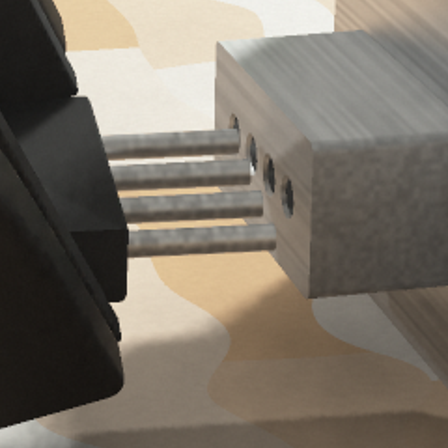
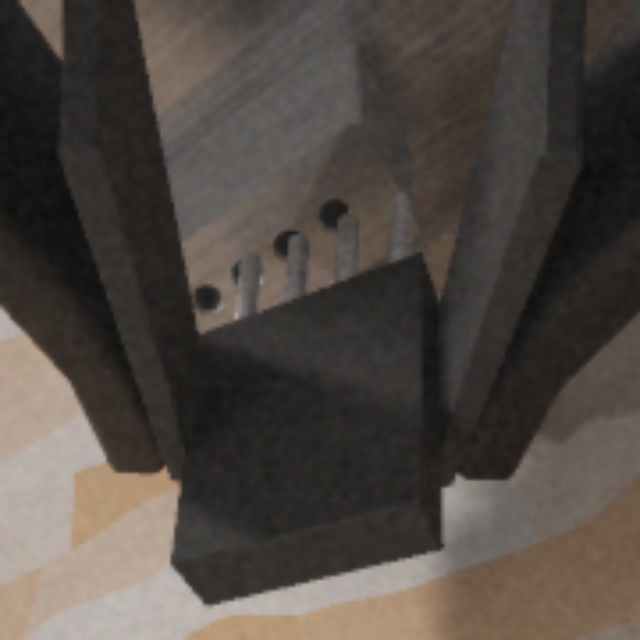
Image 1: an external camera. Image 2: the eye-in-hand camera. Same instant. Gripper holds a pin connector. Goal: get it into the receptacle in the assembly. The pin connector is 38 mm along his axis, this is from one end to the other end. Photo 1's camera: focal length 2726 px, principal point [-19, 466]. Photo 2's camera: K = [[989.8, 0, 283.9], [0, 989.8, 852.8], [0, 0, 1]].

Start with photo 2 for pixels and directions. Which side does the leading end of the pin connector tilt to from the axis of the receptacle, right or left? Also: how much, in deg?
4 degrees right
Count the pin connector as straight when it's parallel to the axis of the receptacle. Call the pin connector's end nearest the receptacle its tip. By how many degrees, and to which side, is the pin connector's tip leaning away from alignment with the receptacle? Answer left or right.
4 degrees, right
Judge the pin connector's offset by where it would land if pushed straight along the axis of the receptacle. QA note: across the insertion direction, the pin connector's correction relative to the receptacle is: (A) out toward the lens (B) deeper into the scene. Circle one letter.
B
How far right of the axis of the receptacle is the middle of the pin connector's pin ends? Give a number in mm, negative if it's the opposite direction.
+5.4
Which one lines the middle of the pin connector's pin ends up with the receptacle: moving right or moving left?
left
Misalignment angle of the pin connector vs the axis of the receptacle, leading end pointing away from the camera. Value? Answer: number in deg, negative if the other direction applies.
-2
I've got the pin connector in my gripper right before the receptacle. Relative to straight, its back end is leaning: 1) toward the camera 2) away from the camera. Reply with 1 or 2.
2
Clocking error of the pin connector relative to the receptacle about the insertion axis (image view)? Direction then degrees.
CW 9 deg
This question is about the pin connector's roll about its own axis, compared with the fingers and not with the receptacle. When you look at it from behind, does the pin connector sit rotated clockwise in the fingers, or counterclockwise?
counterclockwise
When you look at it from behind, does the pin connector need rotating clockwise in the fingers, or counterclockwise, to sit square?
clockwise
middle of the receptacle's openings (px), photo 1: [260, 164]
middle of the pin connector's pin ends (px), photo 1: [254, 187]
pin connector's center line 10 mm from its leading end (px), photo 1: [124, 194]
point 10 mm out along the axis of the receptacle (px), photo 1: [135, 175]
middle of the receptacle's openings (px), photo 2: [268, 260]
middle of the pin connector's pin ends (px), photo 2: [323, 233]
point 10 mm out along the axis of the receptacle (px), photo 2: [269, 330]
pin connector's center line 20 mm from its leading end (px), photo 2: [313, 393]
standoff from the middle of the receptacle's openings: 2.3 mm
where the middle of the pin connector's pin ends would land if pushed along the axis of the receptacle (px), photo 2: [322, 218]
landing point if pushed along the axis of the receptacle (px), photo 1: [283, 185]
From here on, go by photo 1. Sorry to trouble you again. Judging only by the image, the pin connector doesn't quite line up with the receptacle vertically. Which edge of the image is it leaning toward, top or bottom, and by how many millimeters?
Bottom, 1.7 mm
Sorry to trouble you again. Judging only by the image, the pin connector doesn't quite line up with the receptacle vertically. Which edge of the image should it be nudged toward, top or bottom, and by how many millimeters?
Top, 1.7 mm
